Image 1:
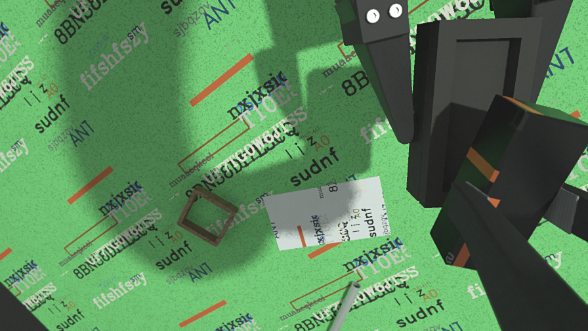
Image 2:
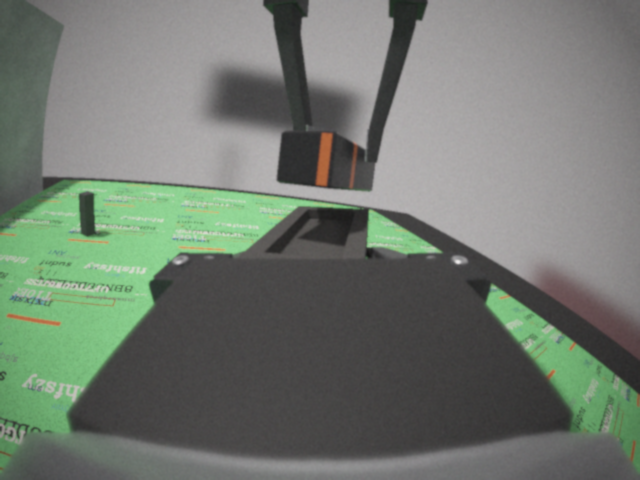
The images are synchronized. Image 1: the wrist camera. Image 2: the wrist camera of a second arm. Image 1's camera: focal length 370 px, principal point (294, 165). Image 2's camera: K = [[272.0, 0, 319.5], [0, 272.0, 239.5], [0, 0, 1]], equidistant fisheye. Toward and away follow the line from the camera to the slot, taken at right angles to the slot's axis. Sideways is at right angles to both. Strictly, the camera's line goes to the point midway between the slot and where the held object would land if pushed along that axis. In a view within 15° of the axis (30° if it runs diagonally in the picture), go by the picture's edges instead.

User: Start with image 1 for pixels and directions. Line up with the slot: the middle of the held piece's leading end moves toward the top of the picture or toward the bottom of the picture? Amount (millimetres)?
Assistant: up, 18 mm
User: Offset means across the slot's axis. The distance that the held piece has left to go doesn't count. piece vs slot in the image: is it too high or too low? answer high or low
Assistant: low
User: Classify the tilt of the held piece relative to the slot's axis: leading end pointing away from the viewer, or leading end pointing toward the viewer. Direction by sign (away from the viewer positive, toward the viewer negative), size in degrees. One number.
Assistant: 1
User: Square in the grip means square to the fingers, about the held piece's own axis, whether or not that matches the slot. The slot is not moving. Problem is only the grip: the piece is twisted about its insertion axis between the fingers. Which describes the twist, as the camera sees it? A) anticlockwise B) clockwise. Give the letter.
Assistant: B
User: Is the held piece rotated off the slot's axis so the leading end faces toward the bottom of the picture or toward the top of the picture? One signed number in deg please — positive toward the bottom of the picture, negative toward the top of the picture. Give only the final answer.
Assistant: -10
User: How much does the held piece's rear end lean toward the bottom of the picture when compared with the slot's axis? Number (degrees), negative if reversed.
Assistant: 10
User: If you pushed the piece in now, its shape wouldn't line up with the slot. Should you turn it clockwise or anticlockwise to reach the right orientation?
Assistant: Turn it anticlockwise.
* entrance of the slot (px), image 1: (479, 119)
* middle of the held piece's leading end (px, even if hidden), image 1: (487, 175)
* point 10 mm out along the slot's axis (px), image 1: (494, 123)
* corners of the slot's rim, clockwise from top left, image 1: (456, 39), (521, 37), (500, 189), (442, 192)
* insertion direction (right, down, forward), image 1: [-0.06, -0.29, 0.96]
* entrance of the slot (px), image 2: (320, 227)
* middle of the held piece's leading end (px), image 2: (332, 187)
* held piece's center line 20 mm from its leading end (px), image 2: (337, 145)
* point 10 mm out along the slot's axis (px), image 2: (320, 203)
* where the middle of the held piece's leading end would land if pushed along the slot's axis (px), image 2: (332, 216)
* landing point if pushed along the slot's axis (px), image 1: (469, 164)
